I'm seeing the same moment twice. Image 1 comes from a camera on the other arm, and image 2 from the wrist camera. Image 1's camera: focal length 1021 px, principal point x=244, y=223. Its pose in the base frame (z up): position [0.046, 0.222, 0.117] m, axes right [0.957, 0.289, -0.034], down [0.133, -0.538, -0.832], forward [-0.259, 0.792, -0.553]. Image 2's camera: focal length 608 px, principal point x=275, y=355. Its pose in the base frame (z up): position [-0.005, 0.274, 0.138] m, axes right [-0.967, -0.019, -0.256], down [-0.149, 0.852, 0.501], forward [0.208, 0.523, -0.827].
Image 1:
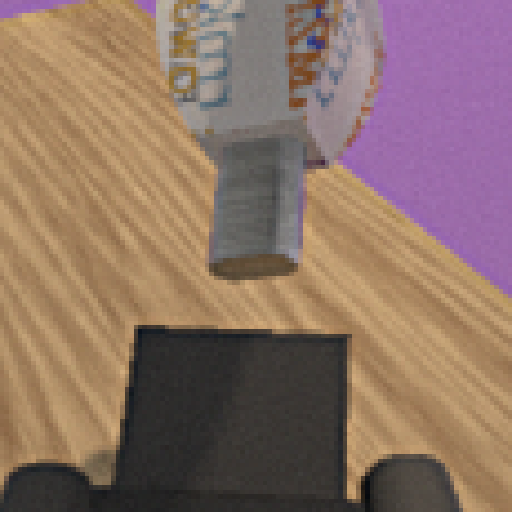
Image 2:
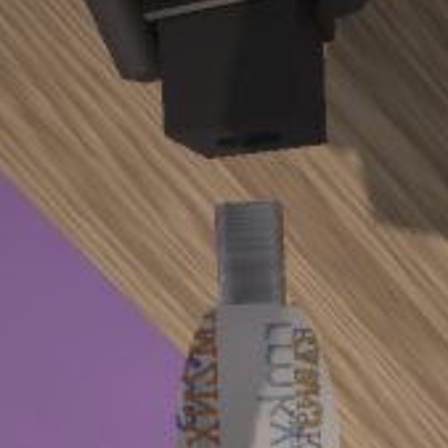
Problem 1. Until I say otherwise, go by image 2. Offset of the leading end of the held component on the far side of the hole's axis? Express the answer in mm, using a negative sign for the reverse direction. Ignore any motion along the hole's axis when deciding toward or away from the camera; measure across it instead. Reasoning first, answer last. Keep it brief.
Image 2: tip at x=248, y=204, hole at x=249, y=140
Image 1: tip at x=252, y=268, hole at x=247, y=362
Let g be the gap along the axis, d the offset away from image 2's camera, and s the offset to the right in image 2
s ≈ -0.5 mm
In image 2 it looks 8.8 mm out along the axis: 0.97 g + 0.26 d = 8.8
In image 1 it looks 9.4 mm out along the axis: 0.92 g - 0.36 d - 0.17 s = 9.4
Solving: g = 9.5 mm, d = -1.6 mm
Final answer: -1.6
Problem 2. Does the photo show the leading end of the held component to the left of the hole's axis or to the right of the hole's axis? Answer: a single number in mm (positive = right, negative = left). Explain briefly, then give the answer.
Tip at x=248, y=204, hole at x=249, y=140
Gap along the axis ≈ 9.5 mm
Pushed straight in, it lands at x=245, y=137
Its miss has a component of 3.6 px left
Scale that way ≈ 6.92 px/mm
Offset = 3.6 / 6.92 = 0.5 mm
Final answer: -0.5
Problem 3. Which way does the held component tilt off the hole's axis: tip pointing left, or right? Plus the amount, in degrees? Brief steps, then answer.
Tip at x=248, y=204
30 mm back along its center line: x=258, y=409
If it were straight, that would be at x=257, y=410
The difference has a component of 0.9 px right
At about 6.73 px/mm, that's 0.9 / 6.73 = 0.1 mm
Its rear end leans asin(0.1 / 30) = 0° that way
Final answer: 0°
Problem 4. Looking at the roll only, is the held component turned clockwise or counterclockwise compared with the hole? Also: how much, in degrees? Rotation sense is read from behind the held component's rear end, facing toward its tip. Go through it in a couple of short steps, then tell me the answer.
Across its tip, its midline runs from x=216, y=206 to x=280, y=203
Matched to the hole, that would run from x=218, y=207 to x=278, y=201
So it's rolled about 19° clockwise
Final answer: 19° clockwise
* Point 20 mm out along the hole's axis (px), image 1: x=261, y=190
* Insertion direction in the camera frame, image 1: [-0.08, 0.85, -0.51]
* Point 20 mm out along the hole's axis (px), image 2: x=255, y=278
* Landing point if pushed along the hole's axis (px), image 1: x=245, y=355
